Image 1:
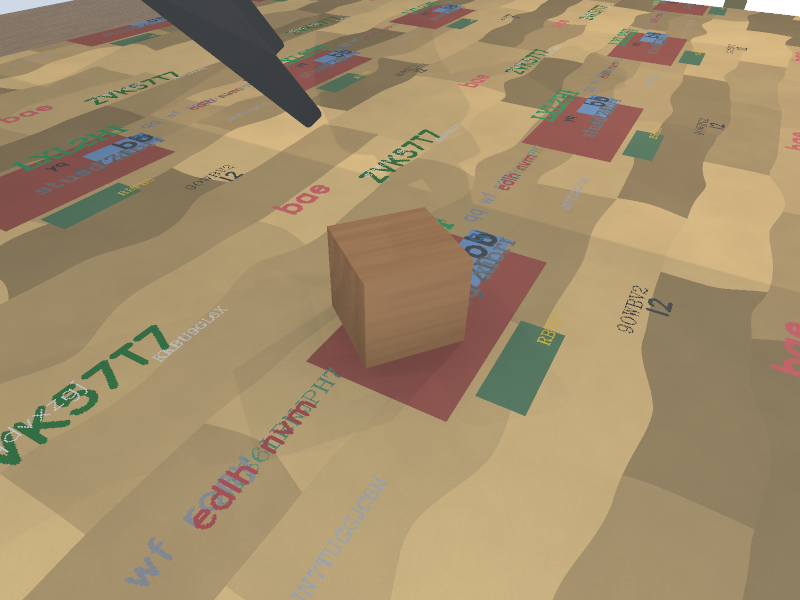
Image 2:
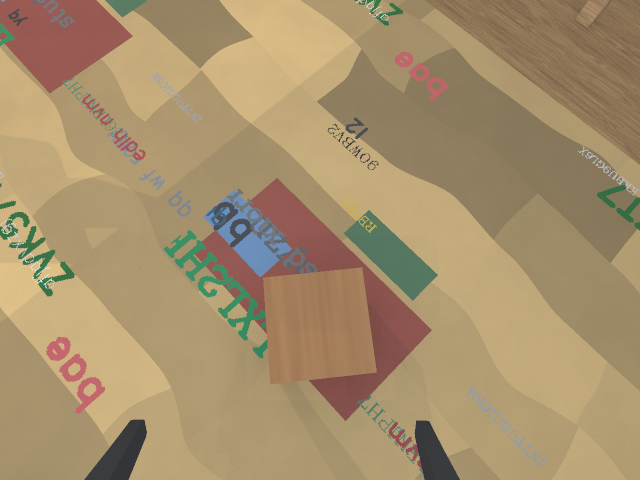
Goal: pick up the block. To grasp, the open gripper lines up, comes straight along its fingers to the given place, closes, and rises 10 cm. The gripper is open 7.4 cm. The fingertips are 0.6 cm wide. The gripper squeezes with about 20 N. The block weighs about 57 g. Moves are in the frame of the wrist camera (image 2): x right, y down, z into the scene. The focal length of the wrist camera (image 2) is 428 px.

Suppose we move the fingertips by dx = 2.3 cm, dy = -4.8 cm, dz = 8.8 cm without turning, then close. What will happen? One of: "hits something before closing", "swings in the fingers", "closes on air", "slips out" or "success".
closes on air

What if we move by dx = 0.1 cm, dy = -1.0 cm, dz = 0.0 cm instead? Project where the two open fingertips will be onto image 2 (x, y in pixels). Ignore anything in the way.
[150, 388] and [420, 389]

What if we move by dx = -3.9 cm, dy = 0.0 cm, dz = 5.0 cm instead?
[98, 370] and [287, 371]

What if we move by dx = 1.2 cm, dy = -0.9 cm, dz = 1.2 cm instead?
[200, 379] and [445, 380]

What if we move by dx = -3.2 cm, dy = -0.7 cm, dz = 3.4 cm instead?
[94, 364] and [303, 365]
